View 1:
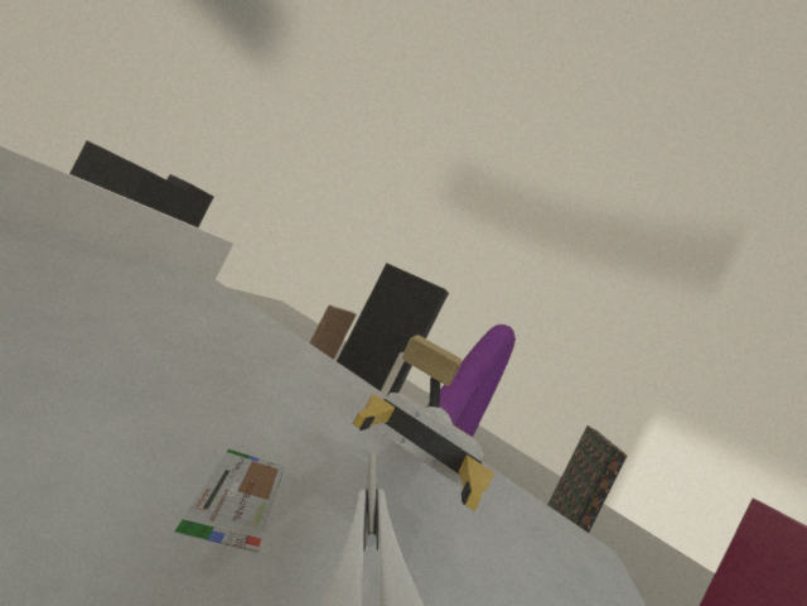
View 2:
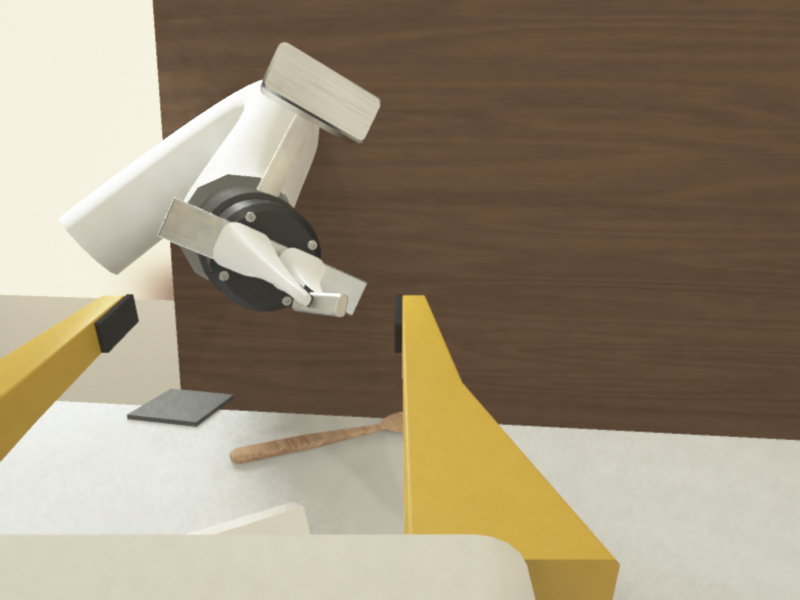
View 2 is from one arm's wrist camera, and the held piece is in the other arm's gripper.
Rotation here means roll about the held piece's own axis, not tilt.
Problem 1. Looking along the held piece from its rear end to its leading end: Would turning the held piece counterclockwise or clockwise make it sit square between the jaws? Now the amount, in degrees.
counterclockwise, 9.4 degrees

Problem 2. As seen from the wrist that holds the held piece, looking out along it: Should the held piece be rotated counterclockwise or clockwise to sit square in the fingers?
counterclockwise

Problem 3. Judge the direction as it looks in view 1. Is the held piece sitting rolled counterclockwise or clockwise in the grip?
clockwise

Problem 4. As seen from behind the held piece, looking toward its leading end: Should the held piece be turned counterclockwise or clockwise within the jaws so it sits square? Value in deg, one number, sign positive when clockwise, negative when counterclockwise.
-9.4
